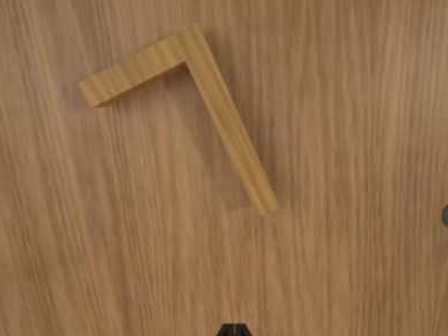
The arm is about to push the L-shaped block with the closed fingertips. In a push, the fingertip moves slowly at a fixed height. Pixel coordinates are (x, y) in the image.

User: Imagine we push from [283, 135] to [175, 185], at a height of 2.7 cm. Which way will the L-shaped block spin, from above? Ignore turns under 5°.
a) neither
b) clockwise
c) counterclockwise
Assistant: b
